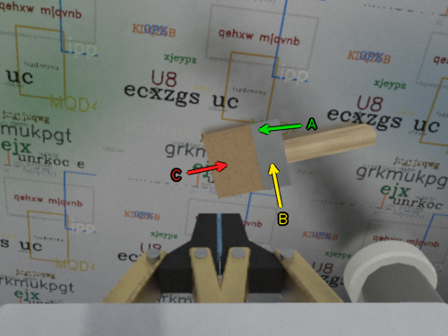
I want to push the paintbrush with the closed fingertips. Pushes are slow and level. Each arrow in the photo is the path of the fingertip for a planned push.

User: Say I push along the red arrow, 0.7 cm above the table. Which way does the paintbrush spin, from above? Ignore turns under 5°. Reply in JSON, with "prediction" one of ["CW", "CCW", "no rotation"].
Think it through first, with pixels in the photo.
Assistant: The push goes from [188, 172] to [224, 165].
In the photo, it goes mostly right.
The center of mass is at [272, 154].
The push's line passes through the center of mass.
Pushing right, through the center of mass, slides it with almost no turn.
Answer: {"prediction": "no rotation"}
